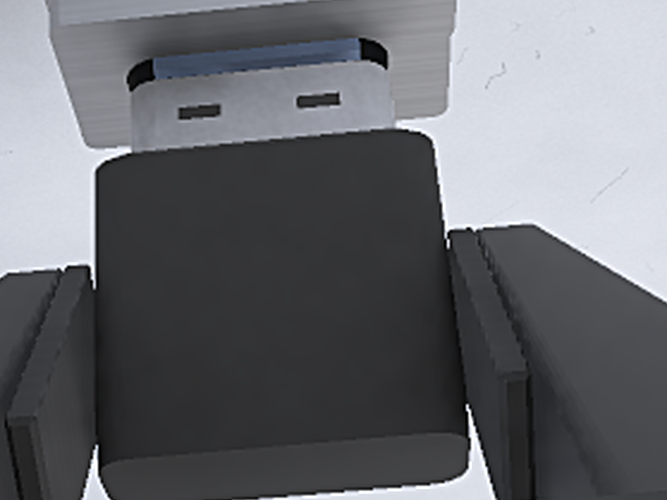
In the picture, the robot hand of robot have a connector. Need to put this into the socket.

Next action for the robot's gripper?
It's lined up and straight, so slide it straight in.
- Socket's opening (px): [257, 73]
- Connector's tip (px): [259, 92]
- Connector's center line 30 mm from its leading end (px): [278, 369]
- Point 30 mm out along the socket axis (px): [277, 346]
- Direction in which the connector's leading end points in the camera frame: [-0.06, -0.89, 0.46]
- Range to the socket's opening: 14.6 cm
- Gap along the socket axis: 2 mm
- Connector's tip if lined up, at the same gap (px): [259, 92]
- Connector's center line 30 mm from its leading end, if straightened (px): [279, 369]
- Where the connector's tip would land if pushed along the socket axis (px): [258, 73]
